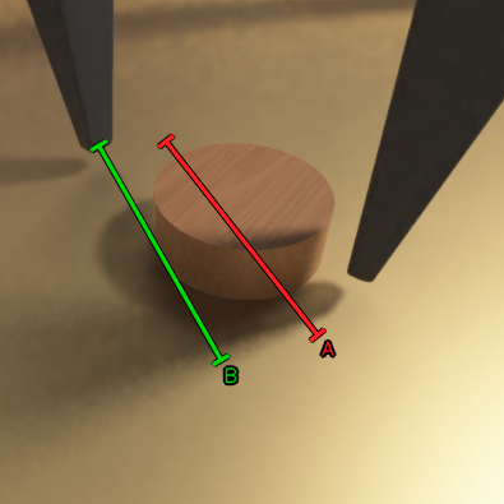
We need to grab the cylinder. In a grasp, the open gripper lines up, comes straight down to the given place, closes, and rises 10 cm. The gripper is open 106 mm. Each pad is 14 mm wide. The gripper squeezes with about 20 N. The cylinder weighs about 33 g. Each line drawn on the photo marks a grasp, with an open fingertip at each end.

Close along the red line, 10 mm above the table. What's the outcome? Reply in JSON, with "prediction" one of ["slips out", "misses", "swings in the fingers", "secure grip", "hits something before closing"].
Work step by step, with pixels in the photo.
Open fingertips: [166, 141] and [317, 335]
Way in: clear.
The fingers overlap it by 11 mm from their tips.
Width at the pads: 56 mm
Once gripped, the pads press on it head-on.
Weight: about 33 g
Center of mass: [239, 214], 5 mm horizontally from the middle of where it's gripped
The pads can hold that.
Answer: {"prediction": "secure grip"}
